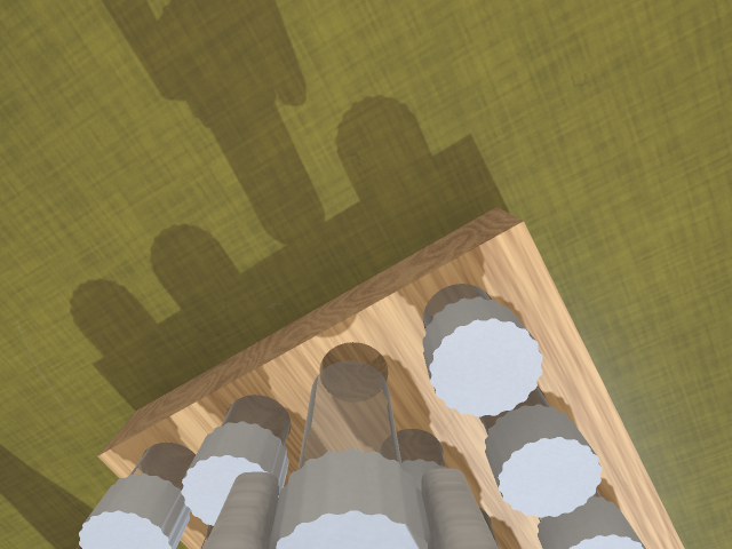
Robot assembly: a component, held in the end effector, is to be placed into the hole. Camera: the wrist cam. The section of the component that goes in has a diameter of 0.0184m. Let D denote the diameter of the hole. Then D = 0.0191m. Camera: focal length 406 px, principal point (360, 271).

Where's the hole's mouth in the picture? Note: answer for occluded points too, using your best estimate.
(353, 373)
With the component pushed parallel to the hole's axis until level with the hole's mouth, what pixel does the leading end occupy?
(352, 359)
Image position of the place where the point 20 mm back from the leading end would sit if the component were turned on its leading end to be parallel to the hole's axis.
(345, 456)
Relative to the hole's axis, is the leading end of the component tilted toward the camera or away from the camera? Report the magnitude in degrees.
3 deg away
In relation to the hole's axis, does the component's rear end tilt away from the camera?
no
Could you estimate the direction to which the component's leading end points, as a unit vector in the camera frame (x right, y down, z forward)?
[-0.03, -0.26, 0.97]
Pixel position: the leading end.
(350, 393)
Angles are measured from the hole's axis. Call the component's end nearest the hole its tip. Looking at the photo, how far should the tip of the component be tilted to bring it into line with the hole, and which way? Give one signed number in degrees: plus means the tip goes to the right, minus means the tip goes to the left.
2°
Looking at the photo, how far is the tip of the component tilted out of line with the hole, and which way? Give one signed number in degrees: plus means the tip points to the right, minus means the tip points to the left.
-2°
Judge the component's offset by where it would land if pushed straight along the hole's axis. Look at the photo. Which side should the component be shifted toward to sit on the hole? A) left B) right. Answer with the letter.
B
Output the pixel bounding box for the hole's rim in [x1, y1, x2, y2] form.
[319, 342, 387, 401]
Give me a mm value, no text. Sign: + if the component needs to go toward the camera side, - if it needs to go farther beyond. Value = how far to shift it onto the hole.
-4.3
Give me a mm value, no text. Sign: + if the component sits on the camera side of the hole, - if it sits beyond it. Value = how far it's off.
4.3
